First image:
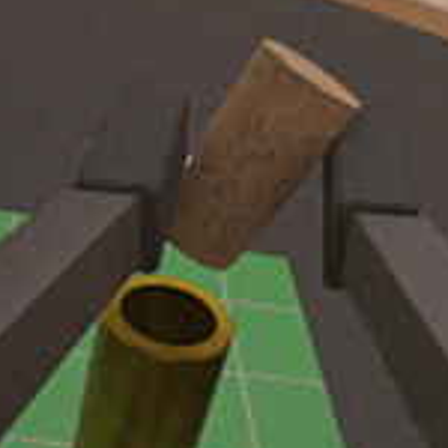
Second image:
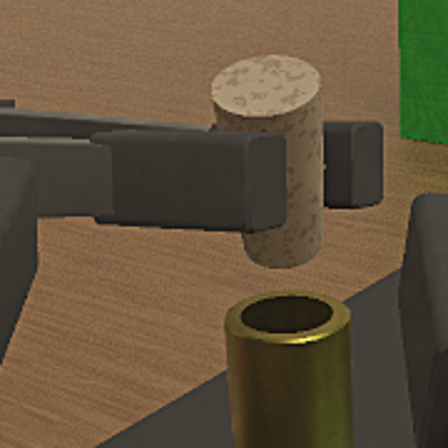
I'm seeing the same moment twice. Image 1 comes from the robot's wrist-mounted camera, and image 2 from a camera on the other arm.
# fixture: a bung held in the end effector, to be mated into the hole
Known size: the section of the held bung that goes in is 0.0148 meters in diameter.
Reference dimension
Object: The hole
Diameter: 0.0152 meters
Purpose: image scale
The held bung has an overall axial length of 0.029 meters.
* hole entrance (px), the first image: (169, 313)
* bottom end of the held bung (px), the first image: (194, 242)
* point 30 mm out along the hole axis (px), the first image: (218, 135)
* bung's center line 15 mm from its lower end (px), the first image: (252, 158)
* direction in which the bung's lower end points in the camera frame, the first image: [-0.56, 0.79, 0.24]
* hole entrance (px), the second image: (286, 314)
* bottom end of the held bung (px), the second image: (283, 242)
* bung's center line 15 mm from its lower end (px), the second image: (274, 166)
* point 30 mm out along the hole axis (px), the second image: (277, 136)
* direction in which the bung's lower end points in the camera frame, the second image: [0.09, 0.73, 0.67]
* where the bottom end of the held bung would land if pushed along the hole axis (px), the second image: (287, 316)
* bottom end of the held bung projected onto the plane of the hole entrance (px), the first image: (175, 312)
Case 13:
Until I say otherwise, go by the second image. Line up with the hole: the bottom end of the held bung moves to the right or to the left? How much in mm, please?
0 mm
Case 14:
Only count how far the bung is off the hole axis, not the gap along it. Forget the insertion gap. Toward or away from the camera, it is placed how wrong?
Too much toward the camera
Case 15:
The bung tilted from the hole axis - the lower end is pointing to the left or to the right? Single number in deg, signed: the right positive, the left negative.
+3
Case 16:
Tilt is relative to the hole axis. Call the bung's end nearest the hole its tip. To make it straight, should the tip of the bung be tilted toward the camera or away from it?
The tip should be tilted 19° toward the camera.
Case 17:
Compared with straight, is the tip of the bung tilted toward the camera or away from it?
The tip is tilted 19° away from the camera.
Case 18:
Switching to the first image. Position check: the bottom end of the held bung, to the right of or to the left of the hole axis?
right
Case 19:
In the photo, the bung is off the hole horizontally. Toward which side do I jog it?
The left side
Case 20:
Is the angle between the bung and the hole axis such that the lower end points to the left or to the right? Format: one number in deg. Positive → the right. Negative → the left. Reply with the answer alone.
-17
